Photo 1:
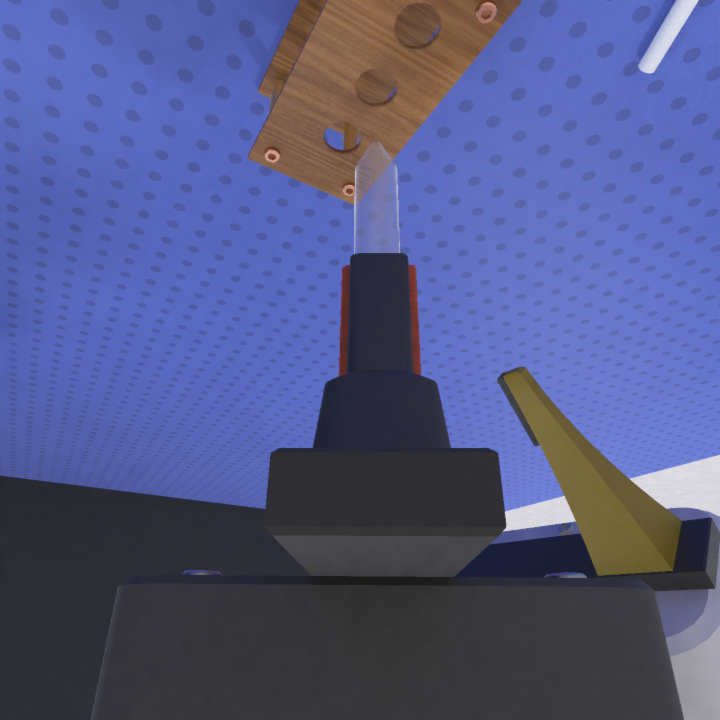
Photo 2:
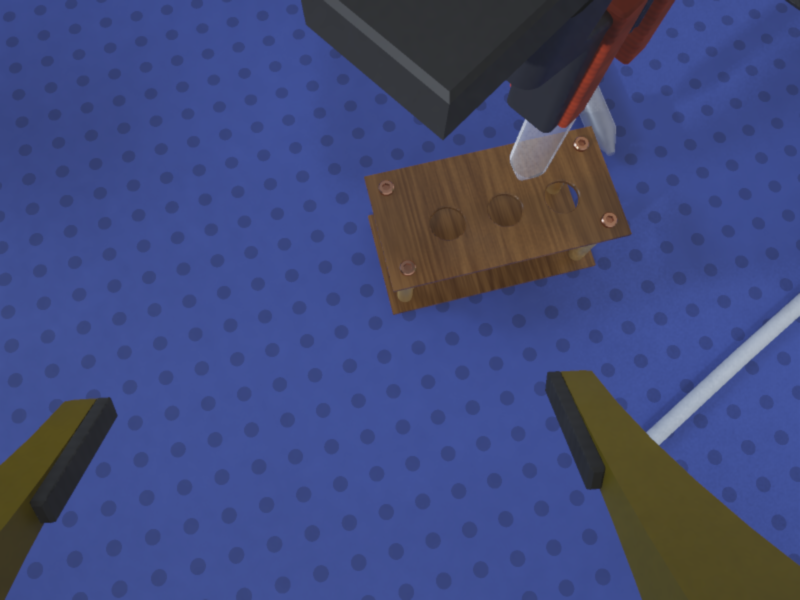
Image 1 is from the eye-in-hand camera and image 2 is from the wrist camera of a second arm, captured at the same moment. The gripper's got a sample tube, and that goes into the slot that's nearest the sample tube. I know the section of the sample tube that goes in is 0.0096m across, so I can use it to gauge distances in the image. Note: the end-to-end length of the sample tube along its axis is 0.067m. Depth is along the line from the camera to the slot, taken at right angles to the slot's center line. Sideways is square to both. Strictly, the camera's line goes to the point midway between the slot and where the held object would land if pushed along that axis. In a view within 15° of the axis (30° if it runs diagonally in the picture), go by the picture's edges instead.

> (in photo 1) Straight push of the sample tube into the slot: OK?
Yes. It's lined up and straight, so guide it straight in.
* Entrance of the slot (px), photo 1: x=376, y=88
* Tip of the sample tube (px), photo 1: x=375, y=145
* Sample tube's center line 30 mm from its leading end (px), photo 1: x=376, y=245
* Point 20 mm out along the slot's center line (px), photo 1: x=377, y=143
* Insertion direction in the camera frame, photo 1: [0.01, -0.88, 0.47]
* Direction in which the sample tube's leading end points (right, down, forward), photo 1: [0.01, -0.88, 0.47]
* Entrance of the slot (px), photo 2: x=505, y=209
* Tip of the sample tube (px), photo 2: x=521, y=176
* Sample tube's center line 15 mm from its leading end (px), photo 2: x=535, y=146
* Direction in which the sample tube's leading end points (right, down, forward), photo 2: [-0.02, 0.24, 0.97]
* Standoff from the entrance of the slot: 21.0 mm
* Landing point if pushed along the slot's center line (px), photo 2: x=505, y=208
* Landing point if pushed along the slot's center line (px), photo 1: x=375, y=88
